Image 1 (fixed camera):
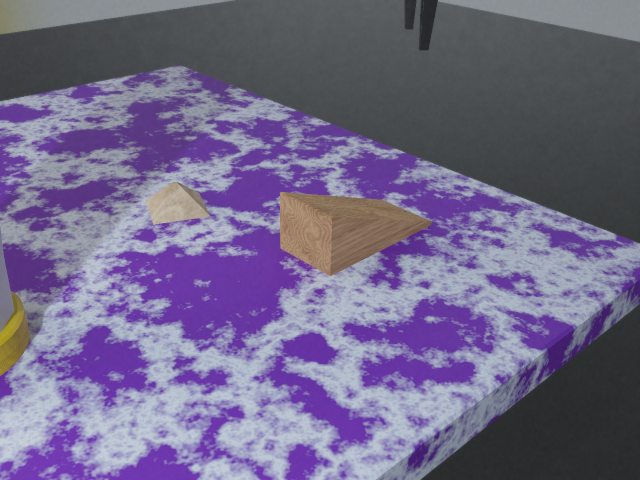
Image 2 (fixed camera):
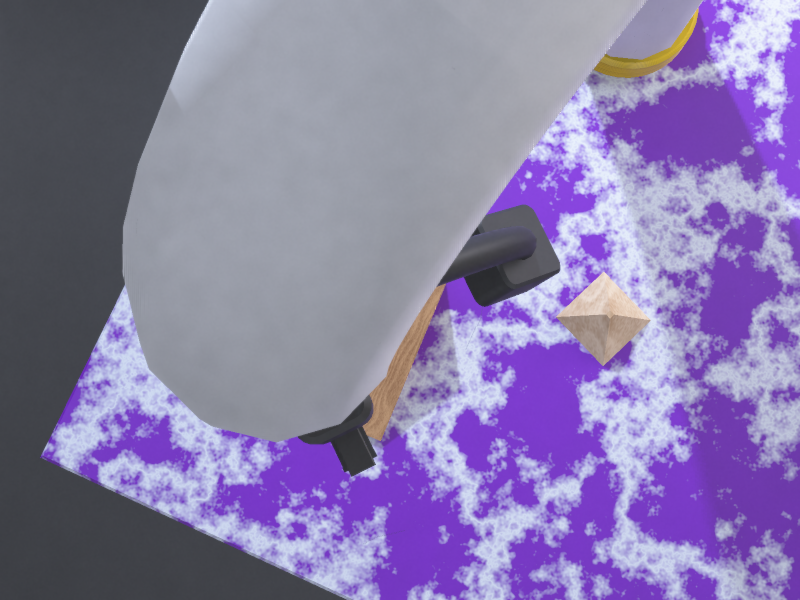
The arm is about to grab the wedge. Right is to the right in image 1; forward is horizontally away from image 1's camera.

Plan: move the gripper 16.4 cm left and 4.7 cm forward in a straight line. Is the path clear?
Yes.
